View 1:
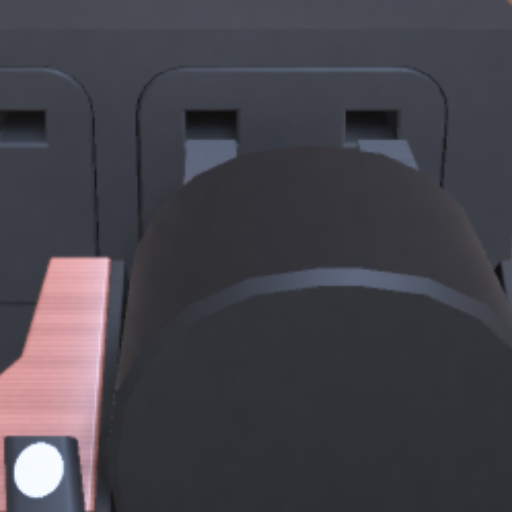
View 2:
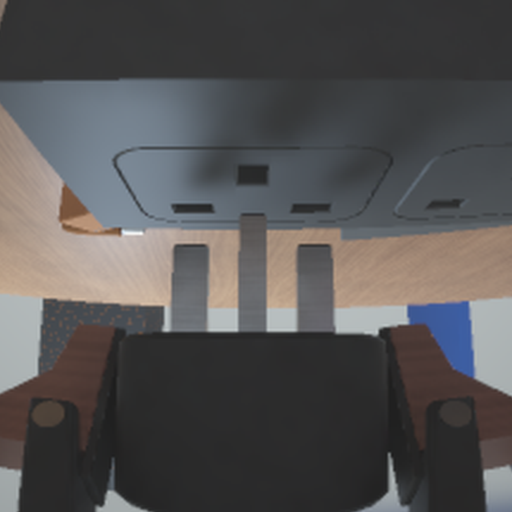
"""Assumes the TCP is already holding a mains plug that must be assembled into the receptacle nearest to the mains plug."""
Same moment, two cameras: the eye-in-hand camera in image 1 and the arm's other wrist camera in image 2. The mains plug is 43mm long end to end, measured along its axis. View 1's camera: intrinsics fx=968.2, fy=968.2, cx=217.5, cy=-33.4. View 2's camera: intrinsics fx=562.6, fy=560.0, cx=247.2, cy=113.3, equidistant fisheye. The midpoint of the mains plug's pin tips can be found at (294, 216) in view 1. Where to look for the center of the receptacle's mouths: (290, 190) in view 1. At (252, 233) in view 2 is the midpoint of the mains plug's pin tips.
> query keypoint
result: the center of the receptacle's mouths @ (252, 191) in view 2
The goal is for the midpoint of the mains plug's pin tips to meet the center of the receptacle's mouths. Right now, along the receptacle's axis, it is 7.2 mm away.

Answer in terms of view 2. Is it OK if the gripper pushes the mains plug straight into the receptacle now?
Yes. It's lined up and straight, so guide it straight in.
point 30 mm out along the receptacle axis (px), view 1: (309, 327)
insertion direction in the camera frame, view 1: [0.00, -0.28, 0.96]
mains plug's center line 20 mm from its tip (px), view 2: (252, 353)
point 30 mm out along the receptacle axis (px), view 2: (253, 370)
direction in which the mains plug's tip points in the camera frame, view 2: [0.01, -0.89, 0.46]
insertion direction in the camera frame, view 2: [0.00, -0.89, 0.46]
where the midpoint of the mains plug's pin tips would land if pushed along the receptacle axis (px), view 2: (252, 192)
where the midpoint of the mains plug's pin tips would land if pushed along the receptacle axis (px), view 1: (290, 189)
